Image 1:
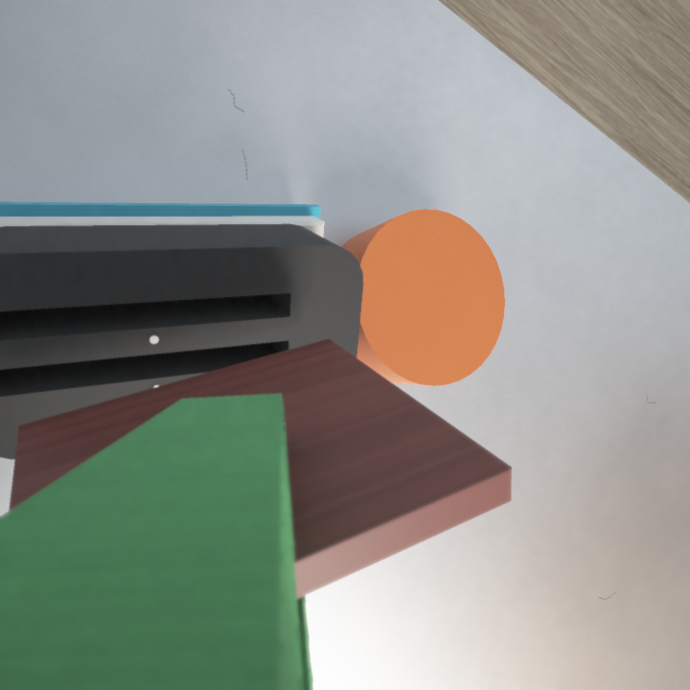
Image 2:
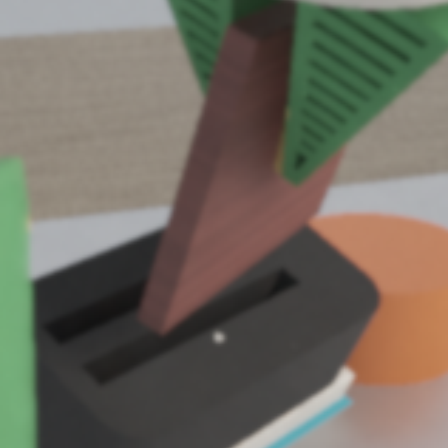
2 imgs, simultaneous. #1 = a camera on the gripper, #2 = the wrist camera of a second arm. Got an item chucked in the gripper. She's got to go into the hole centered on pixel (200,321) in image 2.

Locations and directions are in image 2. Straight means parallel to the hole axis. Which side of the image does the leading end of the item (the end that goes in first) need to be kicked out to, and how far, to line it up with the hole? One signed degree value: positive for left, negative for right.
3°
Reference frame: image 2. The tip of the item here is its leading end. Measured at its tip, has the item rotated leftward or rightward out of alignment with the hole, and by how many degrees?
Rightward, 3°
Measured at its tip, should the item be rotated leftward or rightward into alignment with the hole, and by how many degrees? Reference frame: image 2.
Leftward, 3°
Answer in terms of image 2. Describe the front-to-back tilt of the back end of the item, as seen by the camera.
Leaning away from the camera
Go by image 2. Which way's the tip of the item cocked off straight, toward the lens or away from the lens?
Toward
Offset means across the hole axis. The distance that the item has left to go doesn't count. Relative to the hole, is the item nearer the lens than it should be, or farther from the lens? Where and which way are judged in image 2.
Farther
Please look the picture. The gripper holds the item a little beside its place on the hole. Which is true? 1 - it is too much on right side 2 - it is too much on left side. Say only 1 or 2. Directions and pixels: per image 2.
1
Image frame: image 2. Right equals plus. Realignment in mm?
-2 mm
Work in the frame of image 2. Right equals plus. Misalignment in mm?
2 mm
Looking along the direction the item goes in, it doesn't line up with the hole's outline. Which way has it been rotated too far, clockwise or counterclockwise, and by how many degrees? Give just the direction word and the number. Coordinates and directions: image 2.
counterclockwise 10
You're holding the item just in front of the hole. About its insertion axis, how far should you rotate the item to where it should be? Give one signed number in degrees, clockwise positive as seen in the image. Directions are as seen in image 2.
+10°
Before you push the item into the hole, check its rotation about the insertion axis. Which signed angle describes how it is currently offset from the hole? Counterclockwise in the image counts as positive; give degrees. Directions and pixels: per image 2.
+10°
